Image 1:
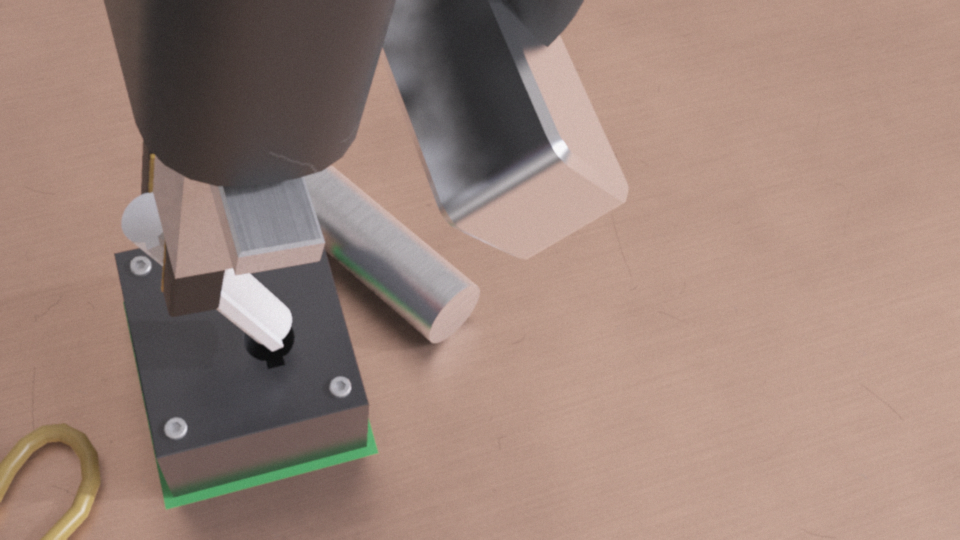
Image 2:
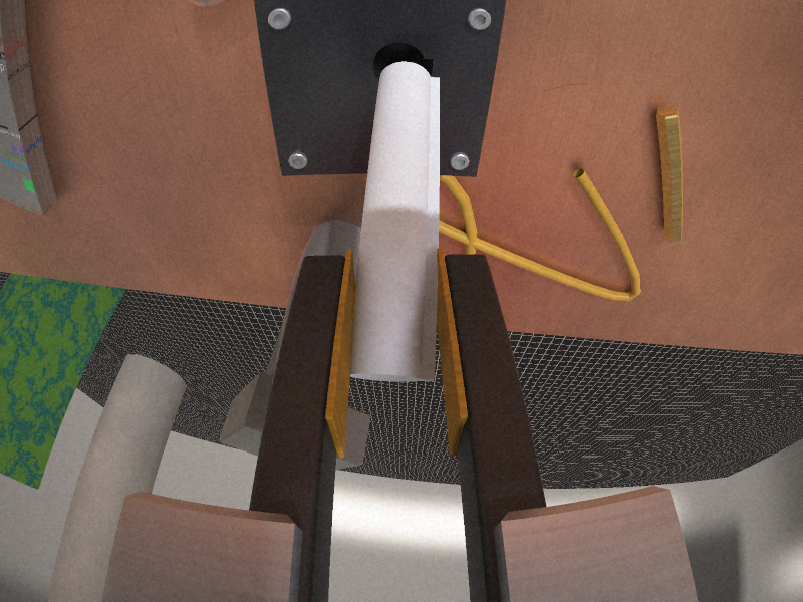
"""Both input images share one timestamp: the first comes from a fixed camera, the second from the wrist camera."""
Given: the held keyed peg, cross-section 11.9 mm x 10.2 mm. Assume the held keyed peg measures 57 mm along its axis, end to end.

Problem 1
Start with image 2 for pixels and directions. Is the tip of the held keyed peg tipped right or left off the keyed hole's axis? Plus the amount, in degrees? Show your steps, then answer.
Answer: Tip at [405, 80]
50 mm back along its center line: [388, 328]
If it were straight, that would be at [416, 262]
The difference has a component of 34.6 px left
At about 8.18 px/mm, that's 34.6 / 8.18 = 4.2 mm
Its rear end leans asin(4.2 / 50) = 5° that way, so its tip points right
Final answer: Right, 5 degrees

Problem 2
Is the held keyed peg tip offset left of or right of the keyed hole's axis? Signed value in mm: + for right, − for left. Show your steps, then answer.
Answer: Tip at [405, 80], keyed hole at [399, 66]
Gap along the axis ≈ 10.8 mm
Pushed straight in, it lands at [404, 64]
Its miss has a component of 5.2 px right
Scale that way ≈ 4.5 px/mm
Offset = 5.2 / 4.5 = 1.2 mm
Final answer: 1.2

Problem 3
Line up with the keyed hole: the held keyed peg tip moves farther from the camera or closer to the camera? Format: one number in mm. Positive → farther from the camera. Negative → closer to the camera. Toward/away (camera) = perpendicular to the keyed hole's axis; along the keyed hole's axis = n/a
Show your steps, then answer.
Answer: Image 2: tip at [405, 80], keyed hole at [399, 66]
Image 1: tip at [270, 323], keyed hole at [268, 338]
Let g be the gap along the axis, d the offset away from image 2's camera, and s the offset to the right in image 2
s ≈ 1.2 mm
In image 2 it looks 3.0 mm out along the axis: 0.33 g + 0.94 d - 0.02 s = 3.0
In image 1 it looks 3.3 mm out along the axis: 0.39 g - 0.17 d - 0.9 s = 3.3
Solving: g = 11.0 mm, d = -0.6 mm
Final answer: 0.6

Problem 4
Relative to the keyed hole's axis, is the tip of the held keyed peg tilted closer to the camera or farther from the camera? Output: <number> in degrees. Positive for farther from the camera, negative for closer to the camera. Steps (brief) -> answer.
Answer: If it were straight, the held keyed peg would be seen about 21° from end-on
It's seen about 41° from end-on
Its rear end leans 41 - 21 = 20° farther from the camera, so its tip points closer to the camera
Final answer: -20

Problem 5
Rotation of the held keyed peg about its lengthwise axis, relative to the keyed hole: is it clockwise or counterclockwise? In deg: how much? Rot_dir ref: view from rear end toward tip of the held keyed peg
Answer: Counterclockwise, 1 degree
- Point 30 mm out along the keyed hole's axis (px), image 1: [261, 283]
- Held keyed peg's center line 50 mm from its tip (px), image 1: [164, 233]
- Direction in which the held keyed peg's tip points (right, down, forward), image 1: [0.25, 0.38, 0.89]
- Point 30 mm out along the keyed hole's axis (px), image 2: [401, 126]
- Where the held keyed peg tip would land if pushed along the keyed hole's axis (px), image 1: [272, 341]
